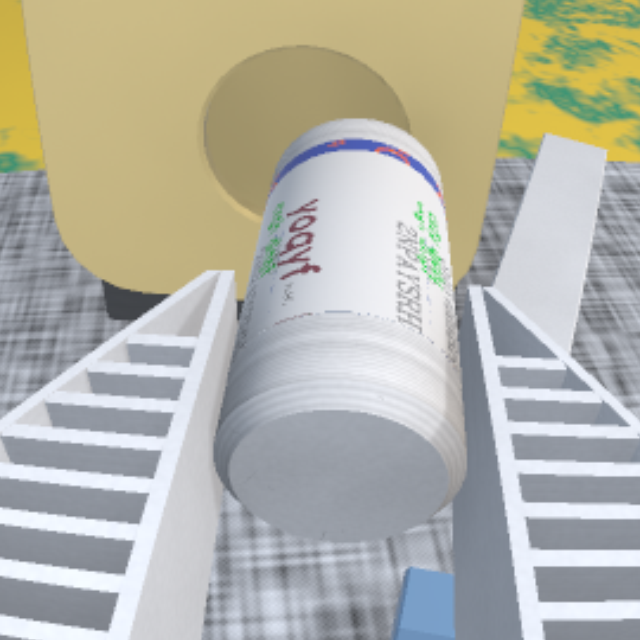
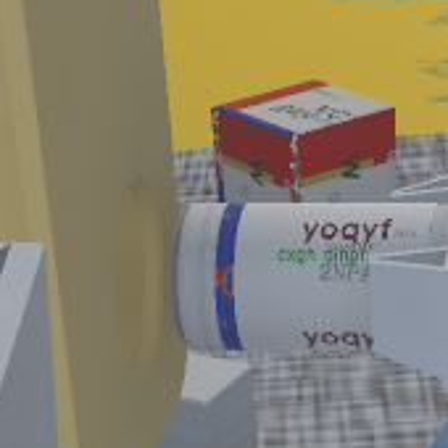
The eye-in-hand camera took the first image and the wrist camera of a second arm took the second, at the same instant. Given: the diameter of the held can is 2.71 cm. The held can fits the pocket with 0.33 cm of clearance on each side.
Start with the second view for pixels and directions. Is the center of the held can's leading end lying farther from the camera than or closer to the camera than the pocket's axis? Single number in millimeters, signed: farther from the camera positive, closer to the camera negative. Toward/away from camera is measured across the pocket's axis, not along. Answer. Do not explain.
10
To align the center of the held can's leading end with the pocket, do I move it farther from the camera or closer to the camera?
closer
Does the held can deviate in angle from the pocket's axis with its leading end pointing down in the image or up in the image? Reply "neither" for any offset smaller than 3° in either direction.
neither
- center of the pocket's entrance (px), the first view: (303, 145)
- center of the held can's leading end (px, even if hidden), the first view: (357, 188)
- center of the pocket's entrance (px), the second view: (140, 276)
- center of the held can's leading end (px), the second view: (184, 276)
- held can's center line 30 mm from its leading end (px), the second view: (345, 278)
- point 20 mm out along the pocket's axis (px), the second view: (249, 276)
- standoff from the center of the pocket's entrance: 6 mm
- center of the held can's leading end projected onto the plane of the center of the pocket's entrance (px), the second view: (154, 276)
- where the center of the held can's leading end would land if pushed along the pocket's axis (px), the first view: (358, 170)
